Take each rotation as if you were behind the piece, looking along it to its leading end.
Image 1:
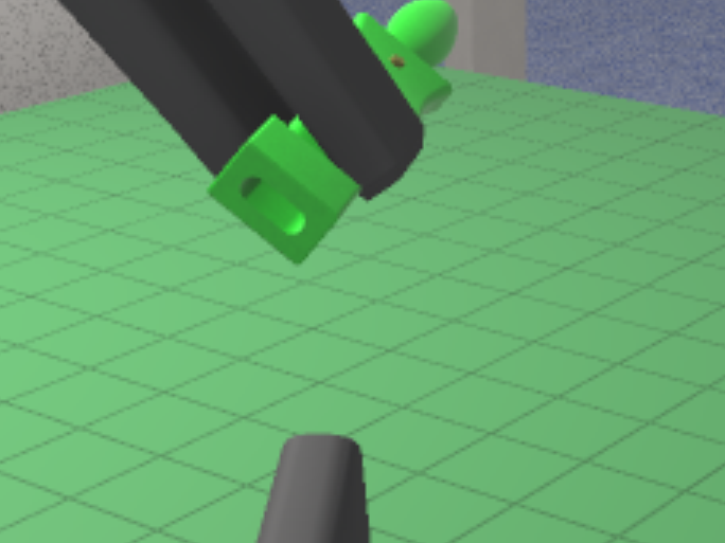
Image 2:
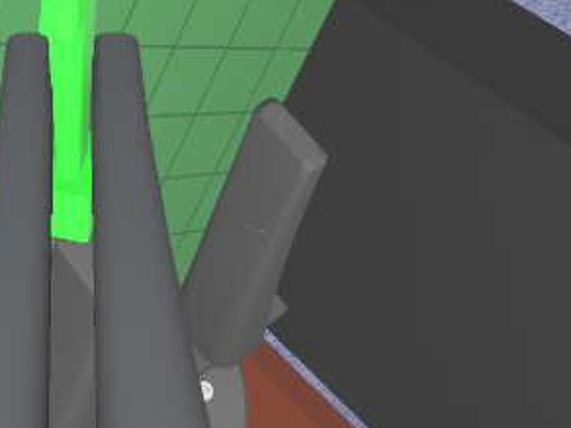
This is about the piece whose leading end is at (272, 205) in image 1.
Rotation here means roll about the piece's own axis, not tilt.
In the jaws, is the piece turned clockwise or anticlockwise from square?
Clockwise
